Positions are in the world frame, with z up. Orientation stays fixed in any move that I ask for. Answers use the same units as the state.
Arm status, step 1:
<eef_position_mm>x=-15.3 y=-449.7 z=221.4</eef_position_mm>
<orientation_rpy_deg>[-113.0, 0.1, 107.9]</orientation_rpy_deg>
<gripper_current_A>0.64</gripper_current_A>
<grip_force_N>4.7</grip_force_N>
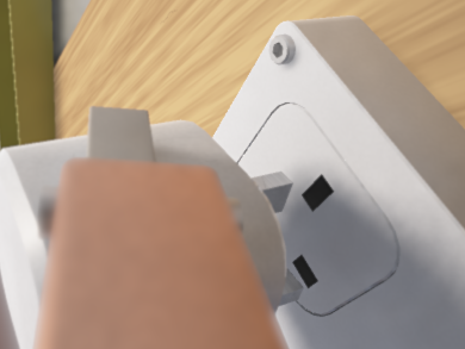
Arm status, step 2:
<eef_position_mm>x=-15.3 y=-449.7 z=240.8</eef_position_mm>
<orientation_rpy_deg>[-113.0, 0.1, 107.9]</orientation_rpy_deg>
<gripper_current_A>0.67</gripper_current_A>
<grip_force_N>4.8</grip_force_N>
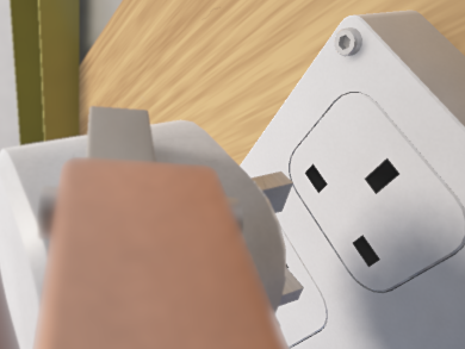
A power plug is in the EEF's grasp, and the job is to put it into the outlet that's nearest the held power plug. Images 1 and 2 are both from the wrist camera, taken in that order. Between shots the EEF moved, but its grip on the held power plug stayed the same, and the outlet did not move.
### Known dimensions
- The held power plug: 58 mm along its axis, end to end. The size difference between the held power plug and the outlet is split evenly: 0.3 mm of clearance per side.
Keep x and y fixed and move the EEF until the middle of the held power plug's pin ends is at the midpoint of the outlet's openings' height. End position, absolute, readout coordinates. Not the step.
x=-15.3 y=-449.7 z=214.1
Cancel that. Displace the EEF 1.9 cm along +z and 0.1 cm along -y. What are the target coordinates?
x=-15.3 y=-450.7 z=259.8
